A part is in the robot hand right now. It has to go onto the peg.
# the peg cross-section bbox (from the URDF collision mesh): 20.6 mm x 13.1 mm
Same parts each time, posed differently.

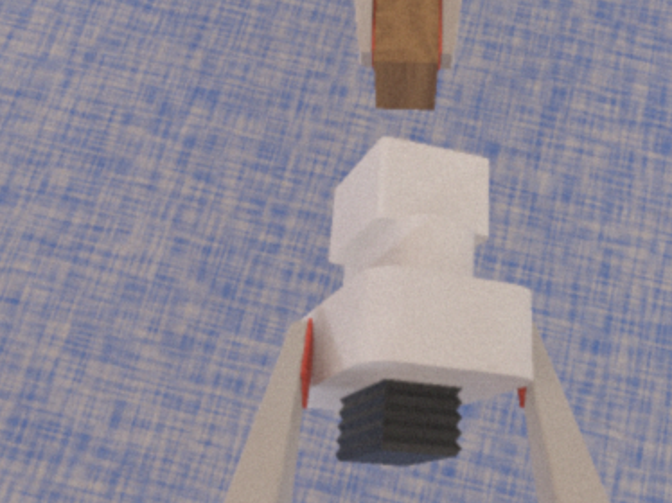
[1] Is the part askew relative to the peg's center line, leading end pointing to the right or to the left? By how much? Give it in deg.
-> 1.3° right

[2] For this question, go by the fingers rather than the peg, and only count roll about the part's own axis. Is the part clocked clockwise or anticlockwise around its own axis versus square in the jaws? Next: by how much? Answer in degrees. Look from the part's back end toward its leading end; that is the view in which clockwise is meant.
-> 21.3° clockwise
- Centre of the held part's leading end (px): [408, 175]

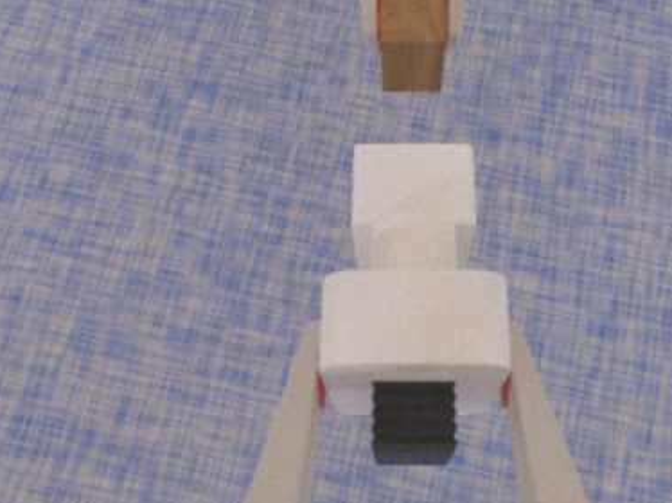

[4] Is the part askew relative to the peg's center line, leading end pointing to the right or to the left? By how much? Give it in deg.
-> 0.0°

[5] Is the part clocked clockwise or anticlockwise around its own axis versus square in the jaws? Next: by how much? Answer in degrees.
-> 0.0°
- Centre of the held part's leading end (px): [412, 175]

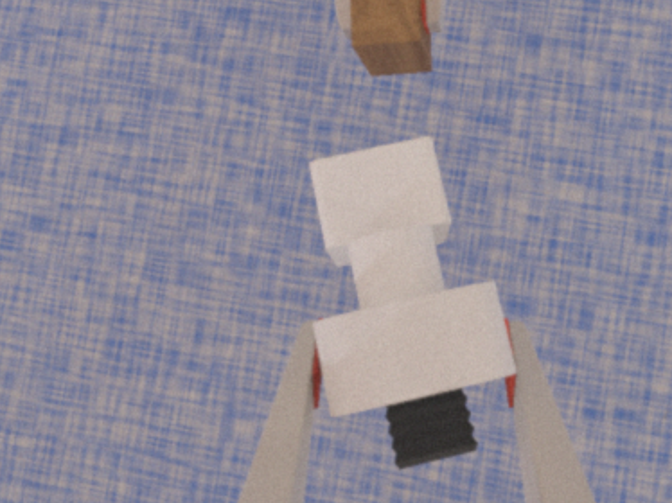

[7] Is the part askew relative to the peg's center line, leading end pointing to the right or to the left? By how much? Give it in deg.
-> 10.6° left

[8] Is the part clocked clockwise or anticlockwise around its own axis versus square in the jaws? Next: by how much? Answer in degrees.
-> 0.0°
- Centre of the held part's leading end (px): [372, 166]

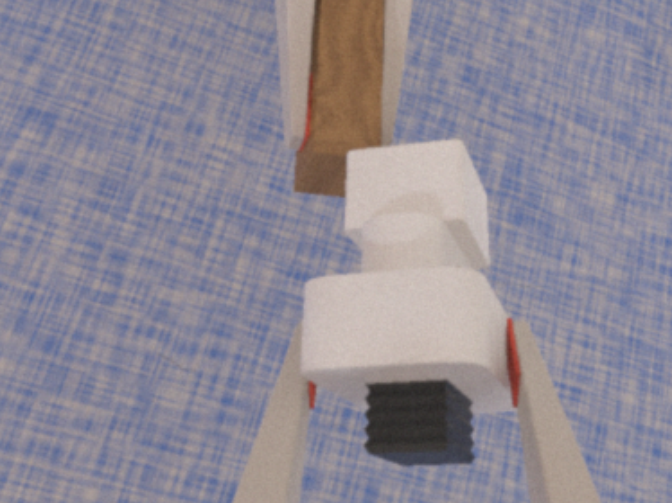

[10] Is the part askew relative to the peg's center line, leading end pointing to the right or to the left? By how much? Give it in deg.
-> 0.0°

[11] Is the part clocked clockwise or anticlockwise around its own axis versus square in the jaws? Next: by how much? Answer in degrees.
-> 14.7° anticlockwise
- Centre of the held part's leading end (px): [420, 175]

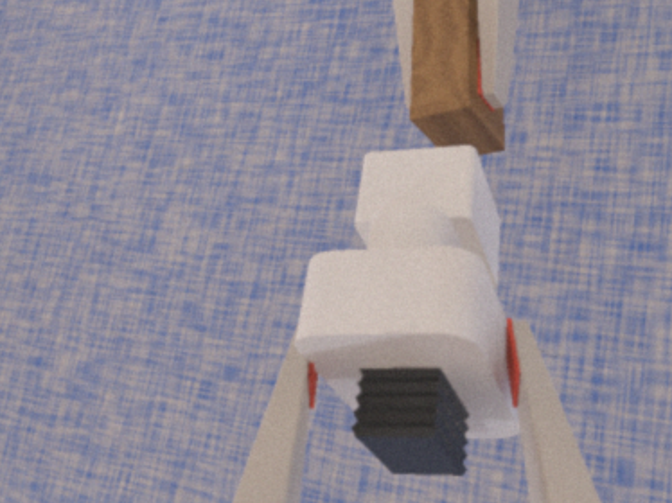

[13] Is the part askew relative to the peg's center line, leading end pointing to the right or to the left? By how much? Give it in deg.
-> 3.6° right

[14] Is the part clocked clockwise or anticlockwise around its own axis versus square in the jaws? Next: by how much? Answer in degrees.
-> 15.4° anticlockwise
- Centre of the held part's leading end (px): [435, 189]

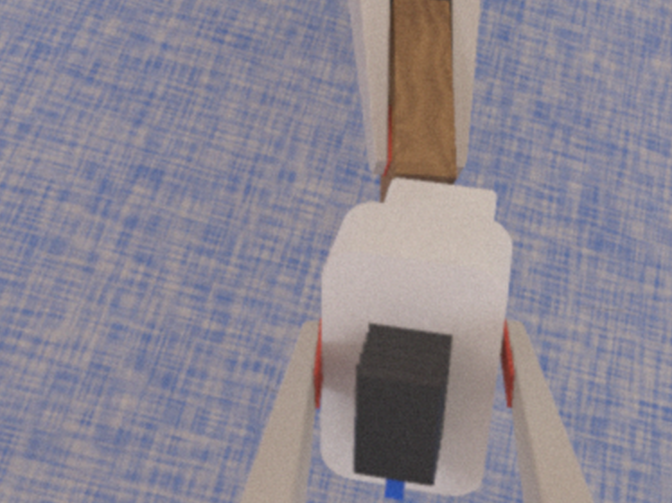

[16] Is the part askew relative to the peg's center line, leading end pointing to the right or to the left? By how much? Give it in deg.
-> 9.0° right

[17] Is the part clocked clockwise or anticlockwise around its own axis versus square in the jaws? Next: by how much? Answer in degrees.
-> 2.5° clockwise
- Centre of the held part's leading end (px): [439, 241]

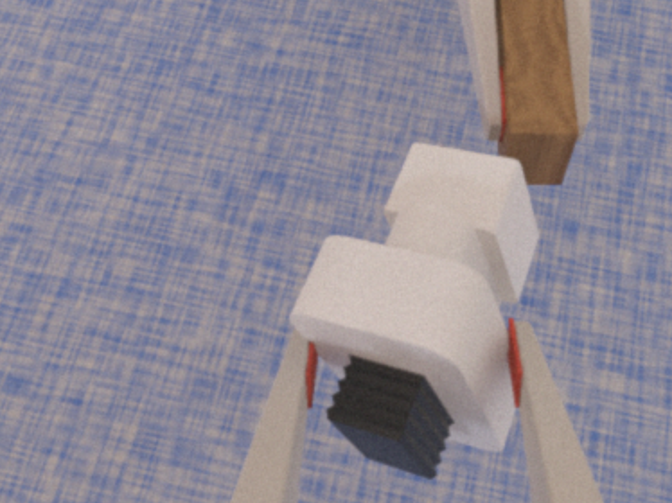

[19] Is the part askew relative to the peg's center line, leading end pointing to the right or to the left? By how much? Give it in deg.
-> 20.4° right

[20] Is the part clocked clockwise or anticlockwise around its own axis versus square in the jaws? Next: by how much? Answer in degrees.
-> 15.9° anticlockwise
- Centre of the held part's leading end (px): [478, 191]

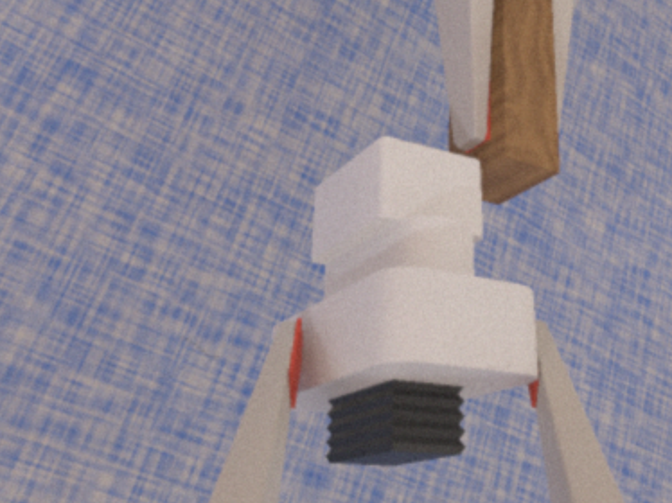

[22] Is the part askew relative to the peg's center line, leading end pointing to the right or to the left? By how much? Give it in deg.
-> 2.1° left

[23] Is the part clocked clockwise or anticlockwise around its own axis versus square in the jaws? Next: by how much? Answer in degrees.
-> 30.0° clockwise
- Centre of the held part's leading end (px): [394, 175]
